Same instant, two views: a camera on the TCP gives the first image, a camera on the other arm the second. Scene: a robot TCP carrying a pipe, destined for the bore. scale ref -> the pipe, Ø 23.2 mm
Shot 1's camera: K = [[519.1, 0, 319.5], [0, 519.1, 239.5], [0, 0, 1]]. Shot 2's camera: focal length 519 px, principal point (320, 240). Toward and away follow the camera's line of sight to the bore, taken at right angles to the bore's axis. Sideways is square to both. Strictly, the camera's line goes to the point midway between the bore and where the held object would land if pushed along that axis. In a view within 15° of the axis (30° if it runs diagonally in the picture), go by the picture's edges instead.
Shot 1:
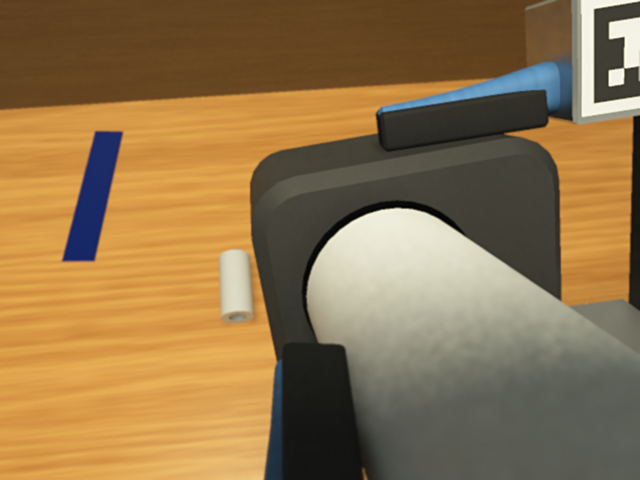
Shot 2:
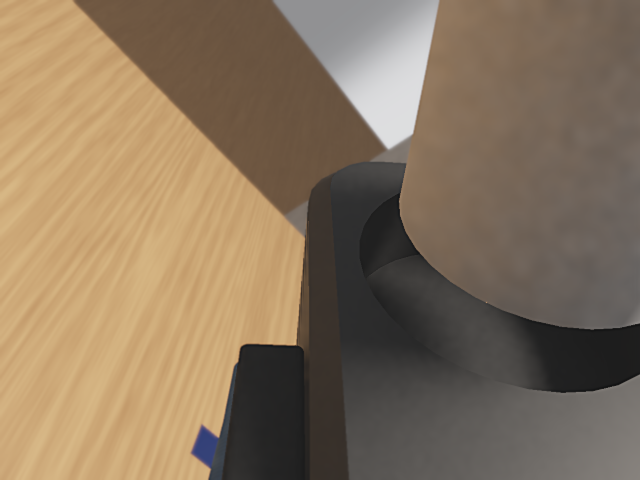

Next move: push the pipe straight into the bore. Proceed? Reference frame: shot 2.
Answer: Not yet. Tilt the pipe's back end 2.9° away from the viewer, pivoting on its leading end. Shift the pipe 0.17 cm toward the viewer. Then slide it straight in.

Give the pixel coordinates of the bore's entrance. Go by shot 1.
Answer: (391, 288)

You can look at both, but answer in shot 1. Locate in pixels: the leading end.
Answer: (391, 291)

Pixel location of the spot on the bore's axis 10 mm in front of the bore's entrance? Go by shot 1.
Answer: (412, 318)

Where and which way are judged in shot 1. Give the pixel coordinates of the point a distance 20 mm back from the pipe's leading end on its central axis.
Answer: (452, 371)

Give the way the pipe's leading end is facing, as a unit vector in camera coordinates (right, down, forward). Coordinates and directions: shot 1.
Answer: [-0.18, -0.30, 0.94]

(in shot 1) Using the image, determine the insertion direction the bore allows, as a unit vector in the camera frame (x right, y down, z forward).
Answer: [-0.13, -0.28, 0.95]

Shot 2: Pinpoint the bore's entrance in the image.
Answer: (505, 264)

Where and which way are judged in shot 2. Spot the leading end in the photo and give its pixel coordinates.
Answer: (535, 219)

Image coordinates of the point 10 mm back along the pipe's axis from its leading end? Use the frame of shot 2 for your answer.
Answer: (582, 113)

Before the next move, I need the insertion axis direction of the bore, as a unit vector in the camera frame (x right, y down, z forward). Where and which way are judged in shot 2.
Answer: [-0.08, 0.77, 0.64]

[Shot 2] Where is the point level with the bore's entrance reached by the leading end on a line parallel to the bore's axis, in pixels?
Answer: (519, 257)

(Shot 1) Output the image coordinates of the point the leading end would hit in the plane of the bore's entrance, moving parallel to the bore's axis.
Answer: (383, 280)

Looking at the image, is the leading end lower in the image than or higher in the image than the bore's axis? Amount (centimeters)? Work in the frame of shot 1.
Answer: Higher, 0.14 cm

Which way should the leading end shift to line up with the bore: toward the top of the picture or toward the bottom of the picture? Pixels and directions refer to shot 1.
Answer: Down
